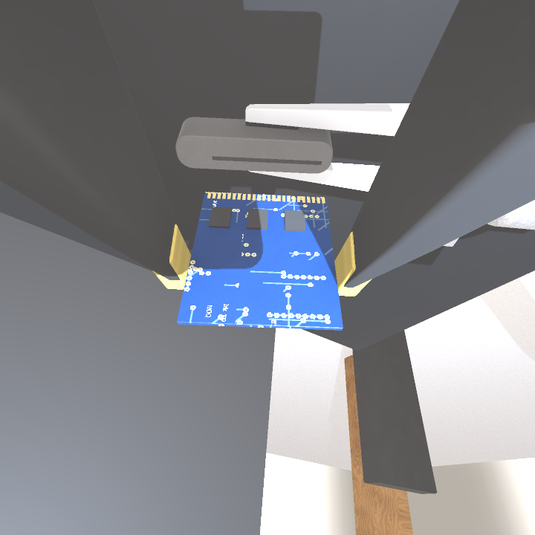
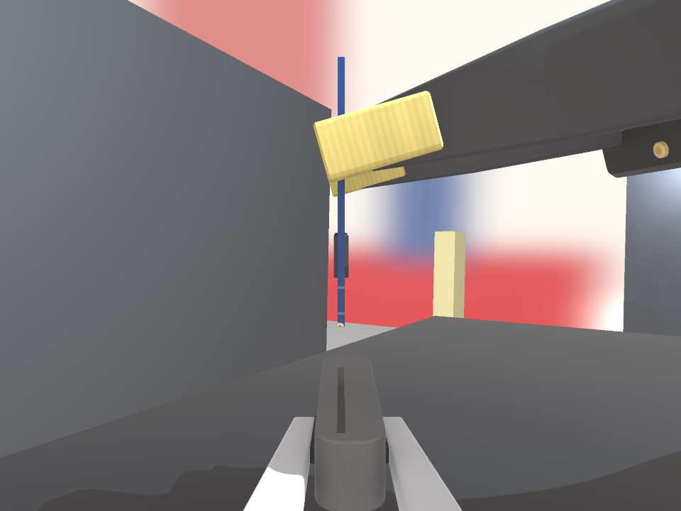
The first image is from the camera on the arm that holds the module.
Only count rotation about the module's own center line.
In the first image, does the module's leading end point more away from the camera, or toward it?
Away
